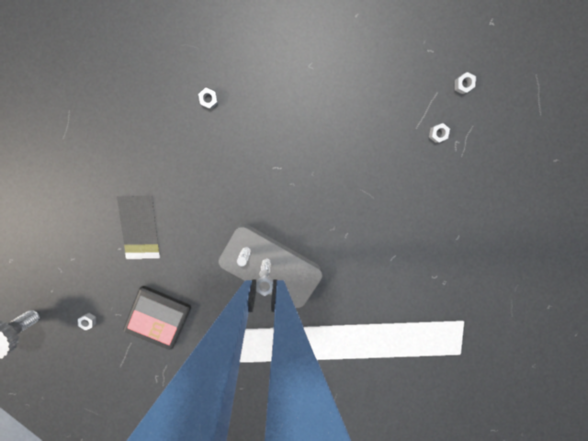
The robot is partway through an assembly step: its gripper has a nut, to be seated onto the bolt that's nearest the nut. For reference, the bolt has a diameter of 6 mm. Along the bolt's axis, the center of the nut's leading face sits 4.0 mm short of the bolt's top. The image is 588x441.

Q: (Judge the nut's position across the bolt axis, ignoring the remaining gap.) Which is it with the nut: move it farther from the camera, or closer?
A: Move it closer to the camera, 4.4 mm.
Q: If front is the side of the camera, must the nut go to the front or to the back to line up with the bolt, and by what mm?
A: To the front, 4.4 mm.
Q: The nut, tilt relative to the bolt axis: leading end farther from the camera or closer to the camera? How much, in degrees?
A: Unclear from this view: probably between 1 degree closer and 29 degrees farther. I'd look again from closer, or from another side.
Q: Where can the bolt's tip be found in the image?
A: (264, 274)
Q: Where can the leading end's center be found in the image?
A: (265, 283)
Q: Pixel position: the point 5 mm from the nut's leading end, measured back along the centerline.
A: (264, 286)
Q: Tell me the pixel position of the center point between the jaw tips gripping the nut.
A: (264, 284)
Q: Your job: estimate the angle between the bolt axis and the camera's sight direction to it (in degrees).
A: 23 degrees
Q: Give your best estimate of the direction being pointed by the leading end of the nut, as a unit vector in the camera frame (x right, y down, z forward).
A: [0.00, -0.11, 0.99]
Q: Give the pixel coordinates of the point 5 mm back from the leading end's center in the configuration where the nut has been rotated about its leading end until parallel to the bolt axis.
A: (264, 287)
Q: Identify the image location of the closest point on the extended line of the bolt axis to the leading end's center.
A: (263, 276)
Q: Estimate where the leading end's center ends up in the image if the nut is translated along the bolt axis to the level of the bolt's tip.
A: (265, 281)
